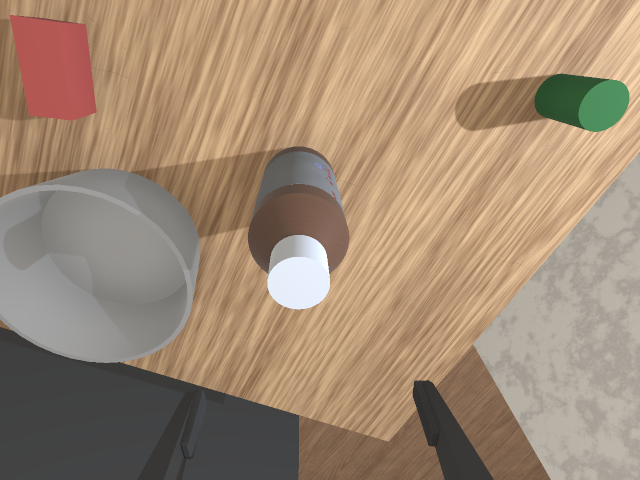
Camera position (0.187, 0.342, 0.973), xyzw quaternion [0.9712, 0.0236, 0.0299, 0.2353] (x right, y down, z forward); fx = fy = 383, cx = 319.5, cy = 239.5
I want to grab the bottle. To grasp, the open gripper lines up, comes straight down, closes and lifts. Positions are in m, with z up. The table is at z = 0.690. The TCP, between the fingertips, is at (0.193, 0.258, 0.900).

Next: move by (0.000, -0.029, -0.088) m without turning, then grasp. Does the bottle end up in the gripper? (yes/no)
no

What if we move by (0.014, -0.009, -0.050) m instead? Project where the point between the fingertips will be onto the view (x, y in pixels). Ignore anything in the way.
(341, 306)

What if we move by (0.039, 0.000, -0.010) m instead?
(437, 365)

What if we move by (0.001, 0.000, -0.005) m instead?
(311, 377)
